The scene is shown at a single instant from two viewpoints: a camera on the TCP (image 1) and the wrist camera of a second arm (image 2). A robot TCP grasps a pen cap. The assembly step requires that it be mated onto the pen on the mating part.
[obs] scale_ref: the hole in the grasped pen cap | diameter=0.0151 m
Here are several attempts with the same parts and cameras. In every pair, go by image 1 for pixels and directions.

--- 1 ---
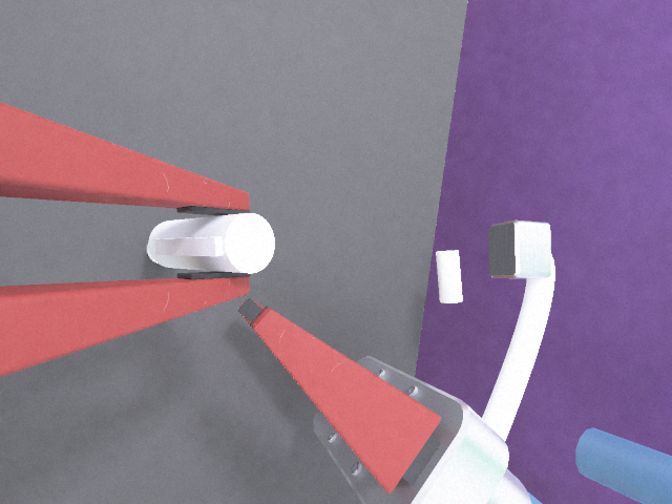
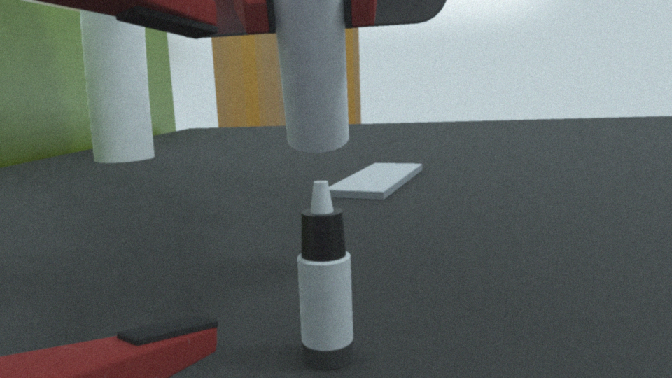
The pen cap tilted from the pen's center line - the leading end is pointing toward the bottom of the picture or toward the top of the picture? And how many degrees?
Up, 1°
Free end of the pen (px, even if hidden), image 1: [173, 245]

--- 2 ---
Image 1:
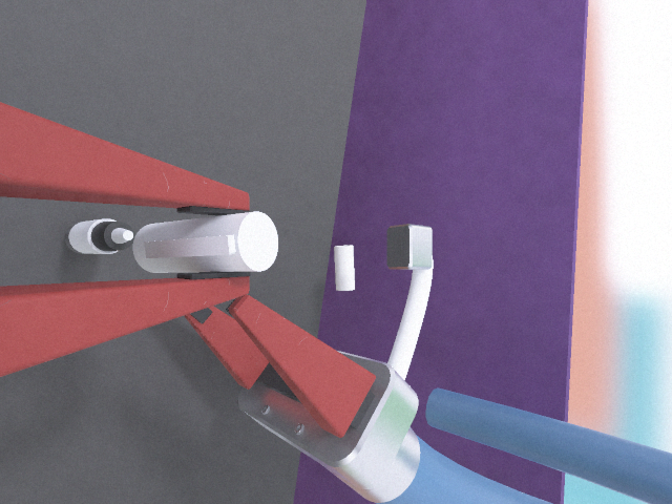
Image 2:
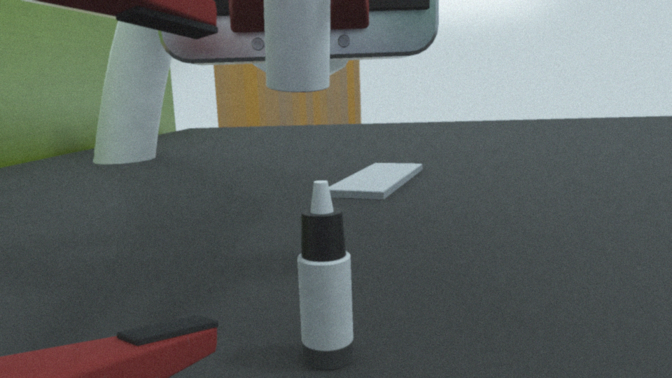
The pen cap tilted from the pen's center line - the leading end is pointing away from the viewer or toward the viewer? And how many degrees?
Toward, 11°
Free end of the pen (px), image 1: [128, 235]
